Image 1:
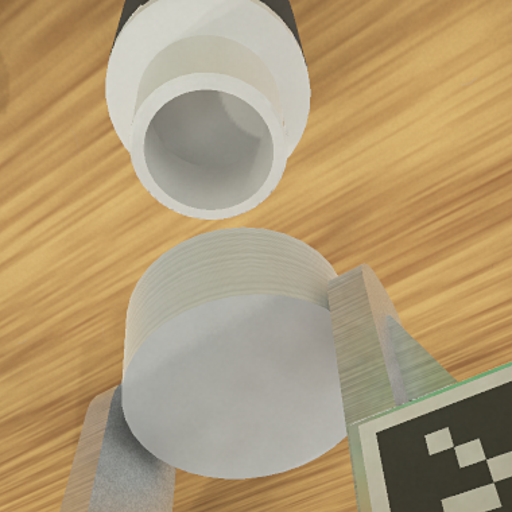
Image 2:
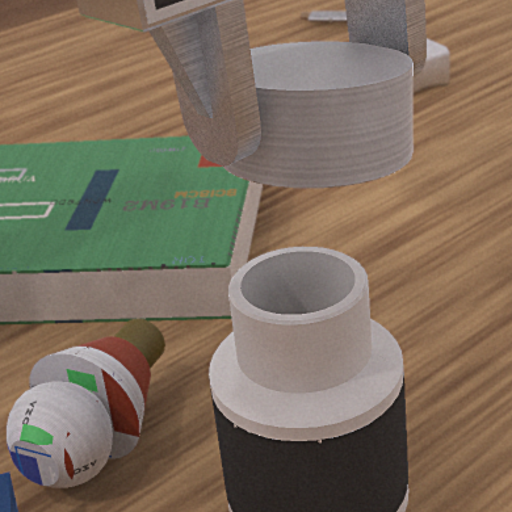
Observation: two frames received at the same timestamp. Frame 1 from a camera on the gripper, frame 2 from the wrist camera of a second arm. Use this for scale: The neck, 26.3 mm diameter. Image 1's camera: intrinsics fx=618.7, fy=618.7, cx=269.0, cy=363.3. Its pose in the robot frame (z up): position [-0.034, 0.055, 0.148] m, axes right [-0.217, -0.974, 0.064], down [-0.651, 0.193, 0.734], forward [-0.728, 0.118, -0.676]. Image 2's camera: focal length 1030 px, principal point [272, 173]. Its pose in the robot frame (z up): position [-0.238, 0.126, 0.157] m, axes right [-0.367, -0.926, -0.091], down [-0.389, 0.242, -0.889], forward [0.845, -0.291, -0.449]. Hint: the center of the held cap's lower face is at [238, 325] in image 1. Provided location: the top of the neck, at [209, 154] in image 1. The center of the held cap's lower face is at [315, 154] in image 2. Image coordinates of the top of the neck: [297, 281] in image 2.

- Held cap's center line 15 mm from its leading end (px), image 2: [312, 66]

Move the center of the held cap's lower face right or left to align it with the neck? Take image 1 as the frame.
Left

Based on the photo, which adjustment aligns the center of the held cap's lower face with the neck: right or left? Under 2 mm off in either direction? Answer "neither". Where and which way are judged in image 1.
Left
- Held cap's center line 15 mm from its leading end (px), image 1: [250, 396]
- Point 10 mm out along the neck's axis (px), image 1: [209, 186]
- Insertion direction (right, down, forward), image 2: [0.09, 0.89, 0.45]
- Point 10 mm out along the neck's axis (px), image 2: [293, 235]
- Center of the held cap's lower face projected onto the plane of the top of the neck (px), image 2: [327, 308]
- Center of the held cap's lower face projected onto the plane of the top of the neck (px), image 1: [233, 206]

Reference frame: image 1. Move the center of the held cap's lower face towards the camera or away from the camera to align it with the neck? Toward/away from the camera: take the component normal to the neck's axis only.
Towards

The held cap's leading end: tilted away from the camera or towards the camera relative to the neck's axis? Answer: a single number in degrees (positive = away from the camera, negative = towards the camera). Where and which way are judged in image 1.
6

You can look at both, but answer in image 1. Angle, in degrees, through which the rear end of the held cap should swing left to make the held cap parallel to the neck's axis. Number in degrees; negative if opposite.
4

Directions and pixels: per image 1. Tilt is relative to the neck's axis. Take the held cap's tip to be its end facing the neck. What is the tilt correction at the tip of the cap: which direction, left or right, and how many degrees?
Right, 4°
